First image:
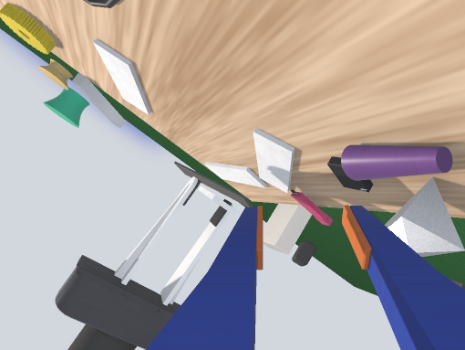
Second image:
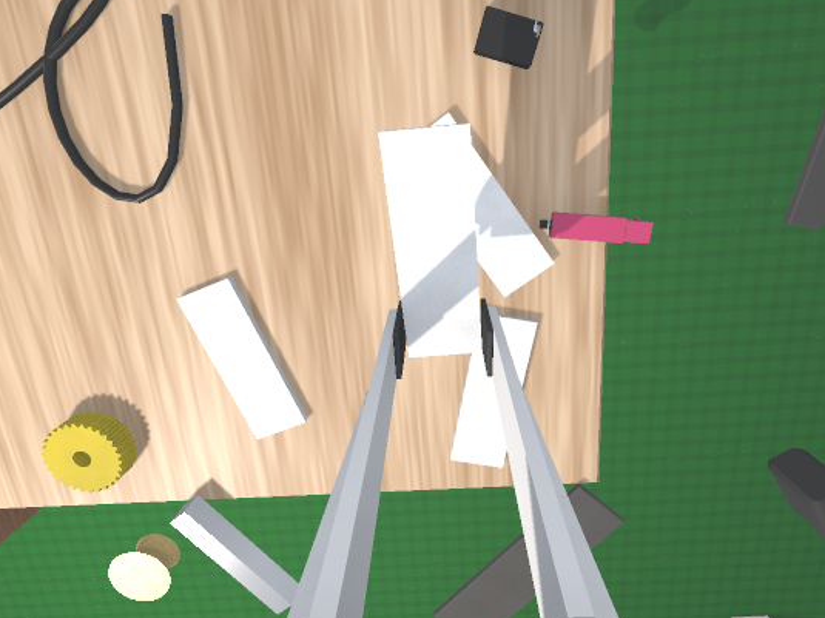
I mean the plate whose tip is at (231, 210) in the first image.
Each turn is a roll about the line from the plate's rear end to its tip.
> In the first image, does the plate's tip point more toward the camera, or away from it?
Toward
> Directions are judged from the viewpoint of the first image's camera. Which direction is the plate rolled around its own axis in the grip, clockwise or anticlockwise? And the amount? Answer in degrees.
0 degrees
